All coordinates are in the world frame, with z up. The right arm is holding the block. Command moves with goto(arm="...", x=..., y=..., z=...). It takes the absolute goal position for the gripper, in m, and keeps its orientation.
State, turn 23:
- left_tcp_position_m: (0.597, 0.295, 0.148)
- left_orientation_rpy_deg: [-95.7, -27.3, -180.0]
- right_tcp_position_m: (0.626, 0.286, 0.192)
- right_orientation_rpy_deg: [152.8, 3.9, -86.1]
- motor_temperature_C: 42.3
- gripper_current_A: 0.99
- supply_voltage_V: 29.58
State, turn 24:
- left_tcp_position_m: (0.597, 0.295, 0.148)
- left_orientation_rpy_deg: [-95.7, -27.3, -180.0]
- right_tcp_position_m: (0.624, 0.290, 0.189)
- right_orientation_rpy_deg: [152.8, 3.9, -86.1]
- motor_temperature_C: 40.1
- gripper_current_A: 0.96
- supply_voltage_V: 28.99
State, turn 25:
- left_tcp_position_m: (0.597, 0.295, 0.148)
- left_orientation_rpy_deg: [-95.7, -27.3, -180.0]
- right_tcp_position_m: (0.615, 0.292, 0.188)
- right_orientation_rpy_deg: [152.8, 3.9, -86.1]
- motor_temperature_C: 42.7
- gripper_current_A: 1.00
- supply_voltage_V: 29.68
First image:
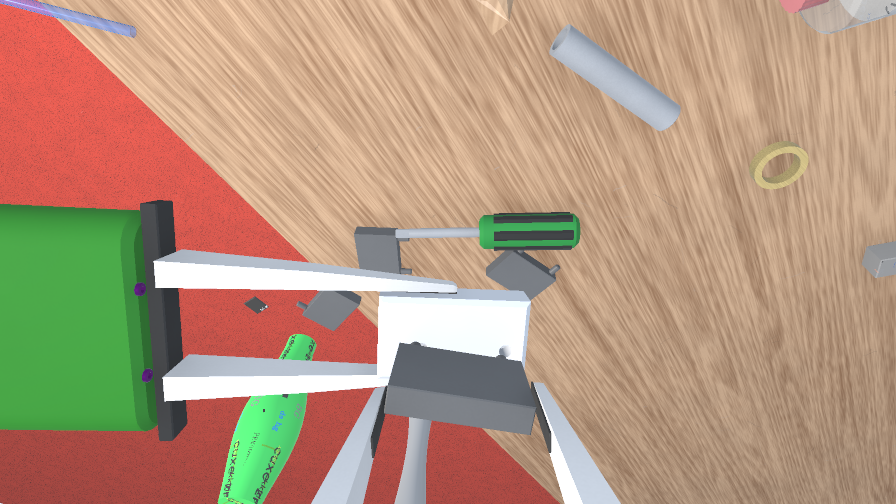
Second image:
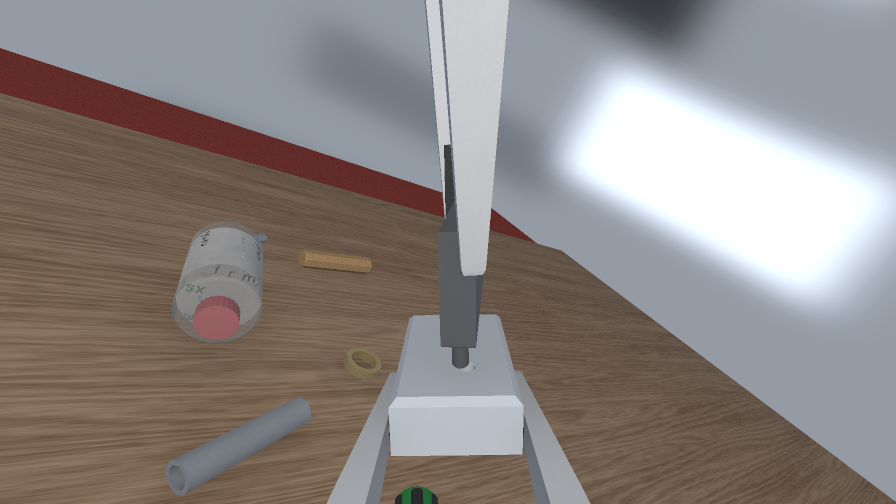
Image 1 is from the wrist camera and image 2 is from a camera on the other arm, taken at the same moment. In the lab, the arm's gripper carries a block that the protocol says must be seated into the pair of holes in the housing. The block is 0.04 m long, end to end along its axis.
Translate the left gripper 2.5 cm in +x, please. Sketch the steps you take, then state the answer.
Now at (0.597, 0.295, 0.148)
Move by (0.025, 0.000, 0.000)
x: 0.597 + 0.025 = 0.622
y: 0.295 + 0.000 = 0.295
z: 0.148 + 0.000 = 0.148
Answer: goto(arm="left", x=0.622, y=0.295, z=0.148)
